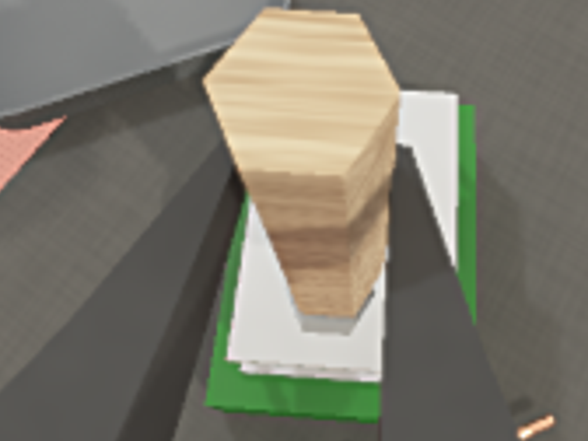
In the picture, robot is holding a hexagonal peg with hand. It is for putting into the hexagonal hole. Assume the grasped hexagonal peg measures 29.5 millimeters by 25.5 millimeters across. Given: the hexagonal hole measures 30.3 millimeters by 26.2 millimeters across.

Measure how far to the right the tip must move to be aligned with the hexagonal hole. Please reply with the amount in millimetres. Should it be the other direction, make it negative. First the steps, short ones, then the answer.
Tip at (331, 266), hexagonal hole at (330, 289)
Gap along the axis ≈ 42.4 mm
Pushed straight in, it lands at (335, 293)
Its miss has a component of 5.9 px to the right
Scale that way ≈ 3.05 px/mm
Offset = 5.9 / 3.05 = 1.9 mm
Final answer: -1.9

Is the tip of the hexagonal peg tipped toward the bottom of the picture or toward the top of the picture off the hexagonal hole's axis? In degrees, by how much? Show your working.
Tip at (331, 266)
50 mm back along its center line: (323, 219)
If it were straight, that would be at (323, 219)
The difference has a component of 0.0 px toward the bottom of the picture
At about 4.49 px/mm, that's 0.0 / 4.49 = 0.0 mm
Its tail end leans asin(0.0 / 50) = 0° that way
Final answer: 0°

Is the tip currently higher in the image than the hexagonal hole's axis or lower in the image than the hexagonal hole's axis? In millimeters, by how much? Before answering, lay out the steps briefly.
Tip at (331, 266), hexagonal hole at (330, 289)
Gap along the axis ≈ 42.4 mm
Pushed straight in, it lands at (335, 293)
Its miss has a component of 3.9 px toward the bottom of the picture
Scale that way ≈ 3.29 px/mm
Offset = 3.9 / 3.29 = 1.2 mm
Final answer: 1.2 mm lower

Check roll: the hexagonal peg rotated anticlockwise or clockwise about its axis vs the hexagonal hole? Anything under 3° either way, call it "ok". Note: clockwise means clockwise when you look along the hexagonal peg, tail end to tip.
ok

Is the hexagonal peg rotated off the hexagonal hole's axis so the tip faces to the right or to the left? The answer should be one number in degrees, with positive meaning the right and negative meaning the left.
0
